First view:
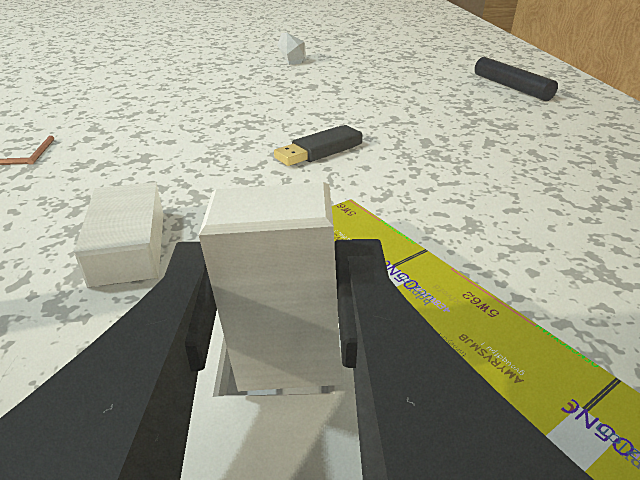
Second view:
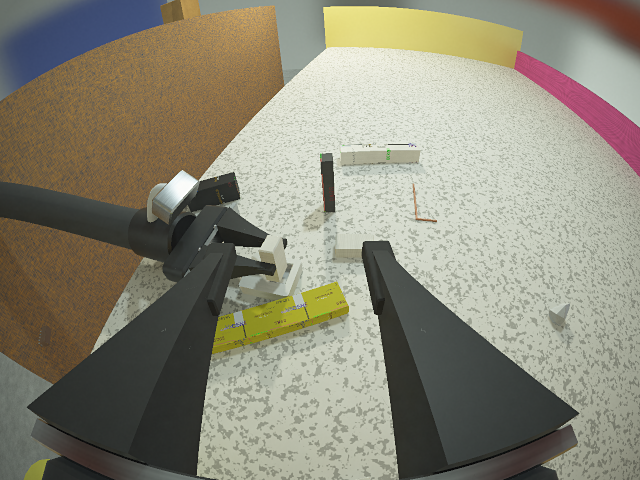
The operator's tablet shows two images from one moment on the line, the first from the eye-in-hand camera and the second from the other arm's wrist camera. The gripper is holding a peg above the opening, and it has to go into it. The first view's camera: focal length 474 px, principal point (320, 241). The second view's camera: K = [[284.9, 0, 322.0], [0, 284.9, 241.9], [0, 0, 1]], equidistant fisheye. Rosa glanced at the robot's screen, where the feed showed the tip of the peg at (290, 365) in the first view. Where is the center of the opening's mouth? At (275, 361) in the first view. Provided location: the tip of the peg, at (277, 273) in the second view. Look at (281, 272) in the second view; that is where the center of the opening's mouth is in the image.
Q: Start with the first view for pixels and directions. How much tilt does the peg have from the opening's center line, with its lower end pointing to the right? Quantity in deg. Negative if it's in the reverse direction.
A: 4

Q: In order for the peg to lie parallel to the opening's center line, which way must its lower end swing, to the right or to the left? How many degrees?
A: left, 4°

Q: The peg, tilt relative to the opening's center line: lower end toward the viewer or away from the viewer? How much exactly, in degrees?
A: toward, 1°

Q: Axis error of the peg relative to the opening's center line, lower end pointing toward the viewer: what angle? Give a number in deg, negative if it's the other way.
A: 1

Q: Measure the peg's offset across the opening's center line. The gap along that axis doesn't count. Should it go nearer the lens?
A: No

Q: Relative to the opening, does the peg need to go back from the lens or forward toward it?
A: Back from the lens, 3.0 mm.

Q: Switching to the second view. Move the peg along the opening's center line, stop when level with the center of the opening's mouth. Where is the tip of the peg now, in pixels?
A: (277, 274)

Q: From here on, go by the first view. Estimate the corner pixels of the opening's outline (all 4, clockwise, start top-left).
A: (227, 335), (327, 333), (330, 390), (217, 393)

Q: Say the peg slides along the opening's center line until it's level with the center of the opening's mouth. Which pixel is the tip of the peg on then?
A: (291, 370)

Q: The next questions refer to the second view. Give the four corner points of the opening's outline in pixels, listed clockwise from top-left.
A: (277, 261), (292, 264), (284, 283), (269, 280)

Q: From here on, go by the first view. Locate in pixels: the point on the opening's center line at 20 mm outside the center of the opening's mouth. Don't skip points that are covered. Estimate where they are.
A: (271, 299)

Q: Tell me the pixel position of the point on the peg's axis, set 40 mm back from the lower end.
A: (270, 221)

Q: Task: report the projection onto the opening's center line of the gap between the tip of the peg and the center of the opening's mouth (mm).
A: 1.8 mm

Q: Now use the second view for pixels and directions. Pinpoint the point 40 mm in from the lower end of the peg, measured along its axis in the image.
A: (270, 246)

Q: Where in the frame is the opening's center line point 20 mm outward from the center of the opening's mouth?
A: (277, 260)
